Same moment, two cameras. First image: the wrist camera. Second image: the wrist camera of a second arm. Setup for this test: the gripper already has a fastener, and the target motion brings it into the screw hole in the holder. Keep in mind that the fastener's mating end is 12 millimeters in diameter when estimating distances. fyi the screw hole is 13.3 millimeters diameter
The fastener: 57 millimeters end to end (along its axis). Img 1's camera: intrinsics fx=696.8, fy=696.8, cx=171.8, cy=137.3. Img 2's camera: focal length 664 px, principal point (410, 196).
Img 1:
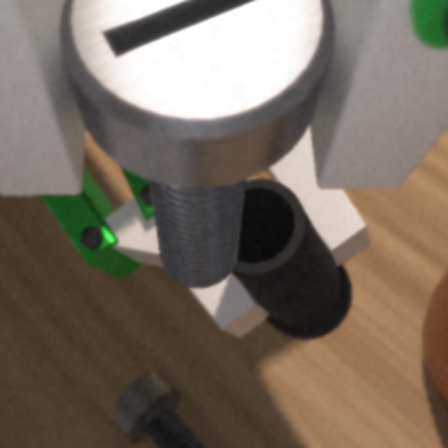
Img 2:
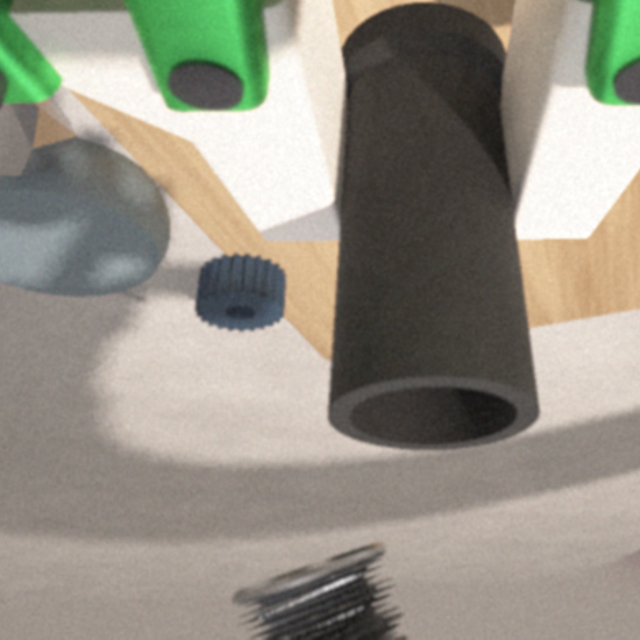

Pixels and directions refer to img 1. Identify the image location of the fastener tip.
(198, 252)
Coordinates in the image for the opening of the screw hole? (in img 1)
(255, 224)
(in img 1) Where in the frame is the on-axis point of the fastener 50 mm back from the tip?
(196, 57)
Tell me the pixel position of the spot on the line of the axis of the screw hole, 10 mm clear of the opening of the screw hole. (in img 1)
(237, 201)
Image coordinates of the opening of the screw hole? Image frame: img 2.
(433, 418)
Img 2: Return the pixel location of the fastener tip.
(310, 566)
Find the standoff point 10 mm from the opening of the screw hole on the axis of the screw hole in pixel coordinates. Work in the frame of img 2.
(438, 560)
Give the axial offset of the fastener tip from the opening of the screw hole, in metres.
0.0097 m
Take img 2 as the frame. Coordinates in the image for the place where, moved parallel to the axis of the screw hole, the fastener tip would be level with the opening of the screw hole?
(319, 432)
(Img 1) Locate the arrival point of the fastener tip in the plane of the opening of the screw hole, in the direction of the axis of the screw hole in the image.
(217, 272)
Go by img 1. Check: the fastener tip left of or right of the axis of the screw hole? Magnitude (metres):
Left, 0.0067 m
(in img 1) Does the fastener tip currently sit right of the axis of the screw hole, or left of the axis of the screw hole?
Left
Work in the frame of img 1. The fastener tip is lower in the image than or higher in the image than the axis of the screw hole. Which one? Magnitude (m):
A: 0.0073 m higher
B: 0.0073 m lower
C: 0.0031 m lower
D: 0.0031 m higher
B
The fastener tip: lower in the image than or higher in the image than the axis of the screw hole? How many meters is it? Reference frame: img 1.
Lower, 0.0073 m
